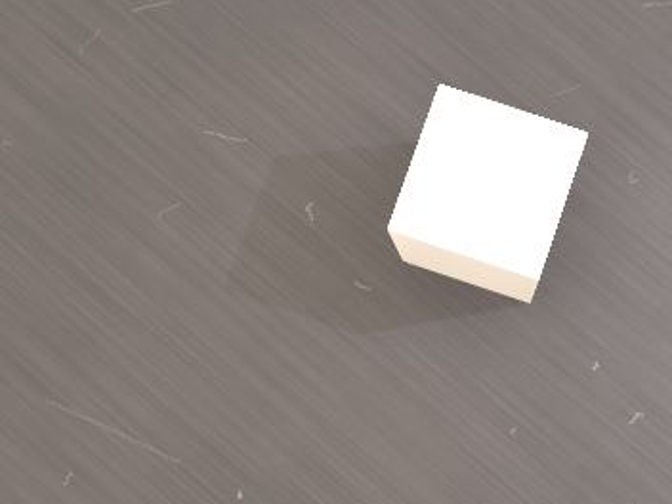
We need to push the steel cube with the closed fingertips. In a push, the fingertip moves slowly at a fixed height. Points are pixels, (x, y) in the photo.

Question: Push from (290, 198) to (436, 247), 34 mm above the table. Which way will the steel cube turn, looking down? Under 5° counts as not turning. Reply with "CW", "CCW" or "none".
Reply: CCW
